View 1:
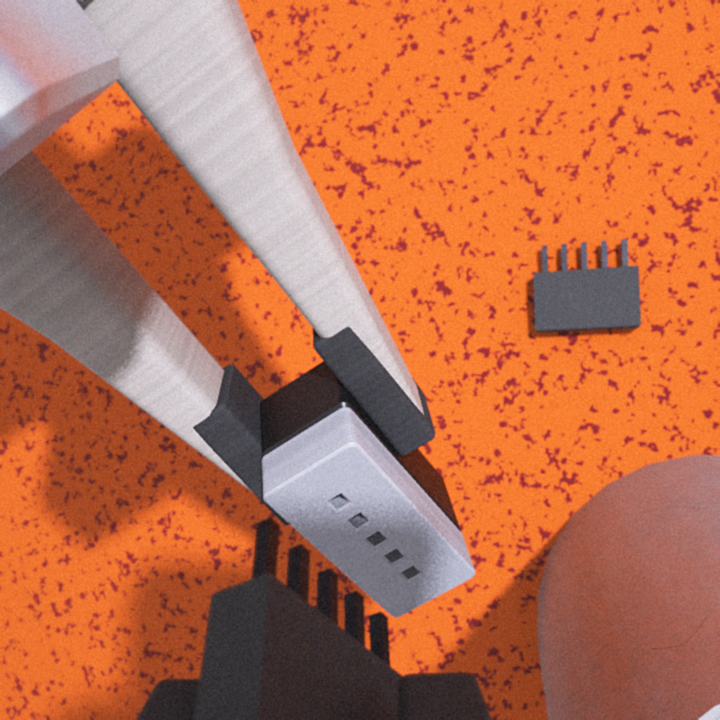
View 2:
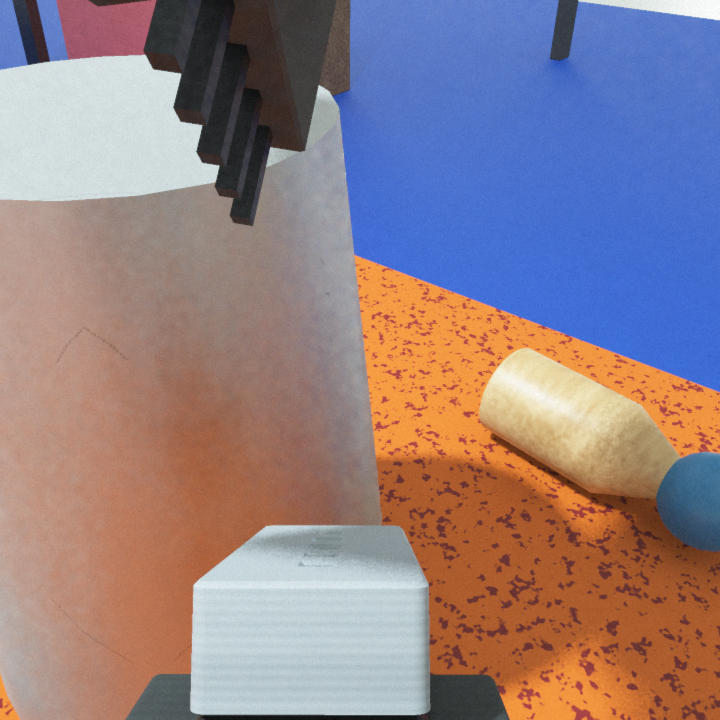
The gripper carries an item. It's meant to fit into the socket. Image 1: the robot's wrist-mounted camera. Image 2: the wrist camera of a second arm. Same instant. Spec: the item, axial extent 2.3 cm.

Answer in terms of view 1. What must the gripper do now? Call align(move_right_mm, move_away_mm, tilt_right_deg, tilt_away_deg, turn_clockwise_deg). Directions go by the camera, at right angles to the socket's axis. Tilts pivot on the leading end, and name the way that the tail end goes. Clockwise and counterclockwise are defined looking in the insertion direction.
align(6.6, 25.7, 8, -8, -1)
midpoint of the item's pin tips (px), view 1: (327, 573)
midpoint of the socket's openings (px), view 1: (376, 540)
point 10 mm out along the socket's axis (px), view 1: (387, 593)
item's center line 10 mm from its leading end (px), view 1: (326, 670)
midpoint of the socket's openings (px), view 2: (324, 546)
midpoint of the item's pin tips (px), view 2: (211, 159)
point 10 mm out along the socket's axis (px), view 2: (325, 437)
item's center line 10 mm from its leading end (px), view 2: (244, 15)
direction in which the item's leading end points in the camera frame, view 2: [-0.18, 0.97, -0.18]
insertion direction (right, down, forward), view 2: [0.00, 0.99, -0.12]
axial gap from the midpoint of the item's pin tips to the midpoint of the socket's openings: 26.6 mm
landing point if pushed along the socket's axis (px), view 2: (200, 606)
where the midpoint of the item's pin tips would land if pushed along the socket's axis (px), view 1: (307, 415)
